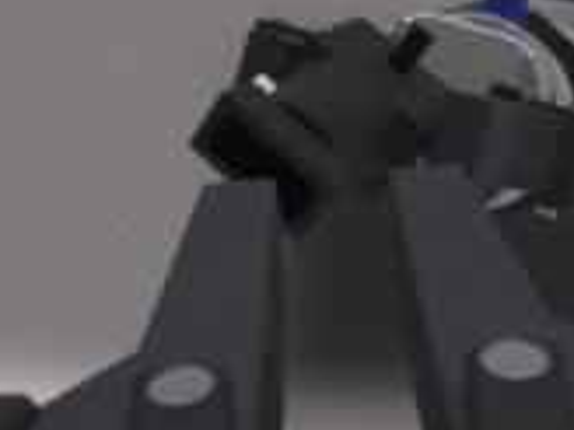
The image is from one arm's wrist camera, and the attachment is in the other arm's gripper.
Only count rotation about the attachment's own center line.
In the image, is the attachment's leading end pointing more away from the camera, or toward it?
toward
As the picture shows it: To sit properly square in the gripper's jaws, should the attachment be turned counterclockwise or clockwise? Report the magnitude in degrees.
23° counterclockwise
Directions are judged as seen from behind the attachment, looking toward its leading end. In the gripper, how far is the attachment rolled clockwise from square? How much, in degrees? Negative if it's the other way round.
-23
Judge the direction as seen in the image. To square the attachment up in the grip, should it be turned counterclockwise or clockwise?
counterclockwise
